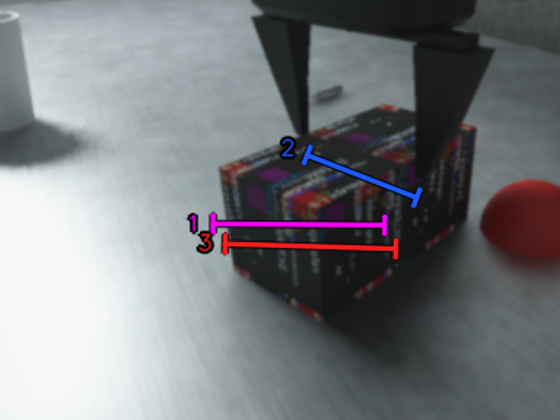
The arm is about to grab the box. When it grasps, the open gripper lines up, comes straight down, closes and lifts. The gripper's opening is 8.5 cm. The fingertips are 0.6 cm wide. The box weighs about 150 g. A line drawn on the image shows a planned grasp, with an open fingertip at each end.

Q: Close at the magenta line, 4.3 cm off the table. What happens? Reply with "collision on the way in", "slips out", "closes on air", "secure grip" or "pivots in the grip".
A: slips out
